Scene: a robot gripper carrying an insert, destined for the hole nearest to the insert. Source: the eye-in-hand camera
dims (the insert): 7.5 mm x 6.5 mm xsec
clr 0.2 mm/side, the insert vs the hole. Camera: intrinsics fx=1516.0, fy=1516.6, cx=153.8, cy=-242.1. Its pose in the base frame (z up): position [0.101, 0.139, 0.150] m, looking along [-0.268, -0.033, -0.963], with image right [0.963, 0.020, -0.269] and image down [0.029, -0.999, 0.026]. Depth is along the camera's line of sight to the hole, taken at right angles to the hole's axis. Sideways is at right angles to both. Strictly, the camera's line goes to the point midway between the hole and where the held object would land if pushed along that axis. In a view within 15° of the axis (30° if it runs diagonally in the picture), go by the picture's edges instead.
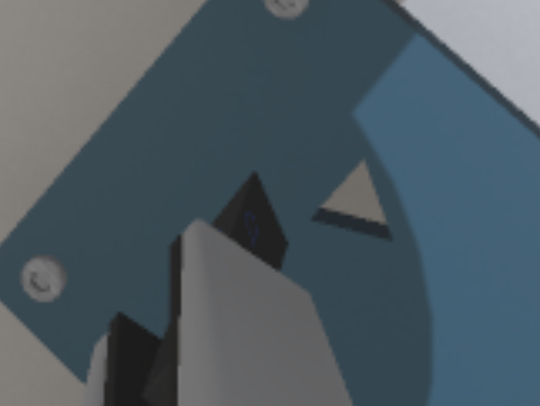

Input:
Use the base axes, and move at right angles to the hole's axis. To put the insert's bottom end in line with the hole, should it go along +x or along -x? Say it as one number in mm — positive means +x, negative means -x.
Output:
+8.5

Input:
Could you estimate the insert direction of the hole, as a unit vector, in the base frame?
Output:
[0.00, 0.00, -1.00]

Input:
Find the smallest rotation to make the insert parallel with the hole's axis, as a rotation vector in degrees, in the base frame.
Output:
[-6, -3, 0]

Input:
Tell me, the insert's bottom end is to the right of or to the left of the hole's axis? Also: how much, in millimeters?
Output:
Left, 8.0 mm

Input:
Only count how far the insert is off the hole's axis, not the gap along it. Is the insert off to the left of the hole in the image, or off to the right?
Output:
It's off to the left.

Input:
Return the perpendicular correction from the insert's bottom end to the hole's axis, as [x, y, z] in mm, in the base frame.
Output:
[8.5, -0.9, 0.0]
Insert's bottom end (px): [250, 212]
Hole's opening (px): [355, 206]
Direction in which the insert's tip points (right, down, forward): [0.22, -0.14, 0.97]
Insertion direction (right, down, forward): [0.27, -0.03, 0.96]
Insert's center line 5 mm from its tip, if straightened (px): [238, 230]
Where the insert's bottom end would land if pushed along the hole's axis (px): [266, 187]
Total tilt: 7 deg
